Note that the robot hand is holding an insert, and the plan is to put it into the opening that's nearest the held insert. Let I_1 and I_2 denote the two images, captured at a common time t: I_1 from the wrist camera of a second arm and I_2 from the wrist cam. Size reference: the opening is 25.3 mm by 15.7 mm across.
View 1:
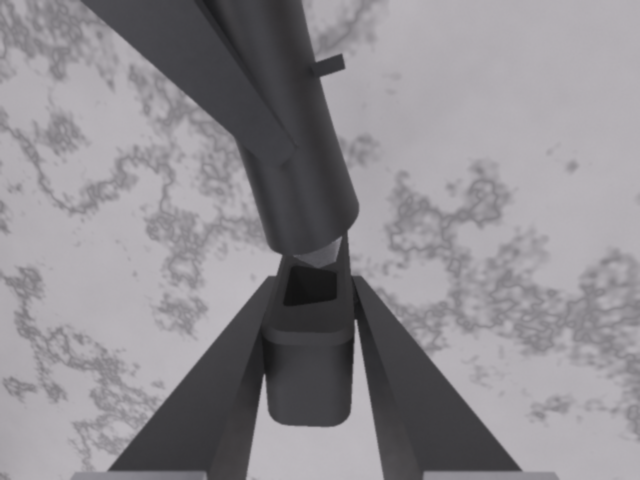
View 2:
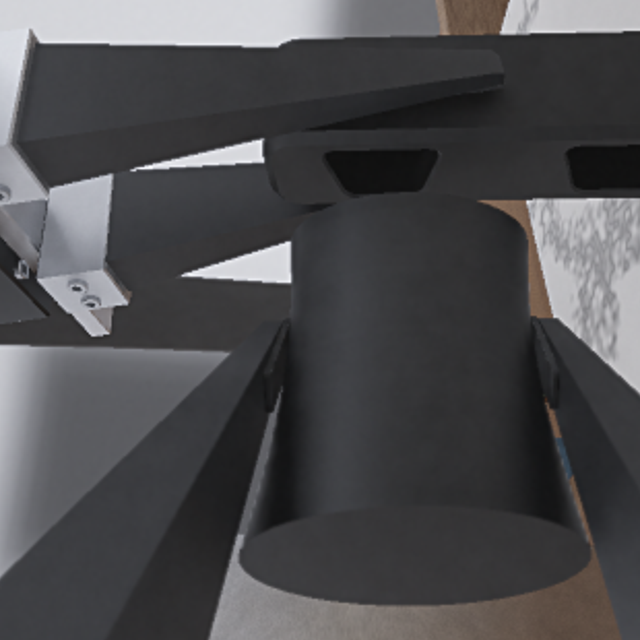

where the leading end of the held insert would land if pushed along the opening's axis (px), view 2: (407,186)
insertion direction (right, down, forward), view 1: [0.01, 0.91, 0.42]
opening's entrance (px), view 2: (382,174)
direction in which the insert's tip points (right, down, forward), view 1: [0.29, 0.88, 0.39]
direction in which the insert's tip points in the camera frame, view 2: [-0.01, -0.66, 0.75]
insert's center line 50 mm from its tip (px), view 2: (411,373)
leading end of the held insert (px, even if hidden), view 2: (408,205)
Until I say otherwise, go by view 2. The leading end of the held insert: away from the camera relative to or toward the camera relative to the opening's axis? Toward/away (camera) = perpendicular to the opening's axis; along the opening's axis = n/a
away
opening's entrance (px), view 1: (311,282)
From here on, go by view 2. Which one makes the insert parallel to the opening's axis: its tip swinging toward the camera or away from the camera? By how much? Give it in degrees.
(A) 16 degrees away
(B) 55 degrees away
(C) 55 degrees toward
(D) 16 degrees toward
D
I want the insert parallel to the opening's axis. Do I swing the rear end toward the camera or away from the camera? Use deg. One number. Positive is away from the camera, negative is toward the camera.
16
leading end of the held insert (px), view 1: (326,258)
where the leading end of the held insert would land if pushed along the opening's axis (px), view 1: (326,274)
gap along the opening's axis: 0.56 cm
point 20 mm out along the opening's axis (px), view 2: (382,247)
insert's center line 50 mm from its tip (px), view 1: (275,97)
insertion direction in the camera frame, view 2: [-0.01, -0.84, 0.54]
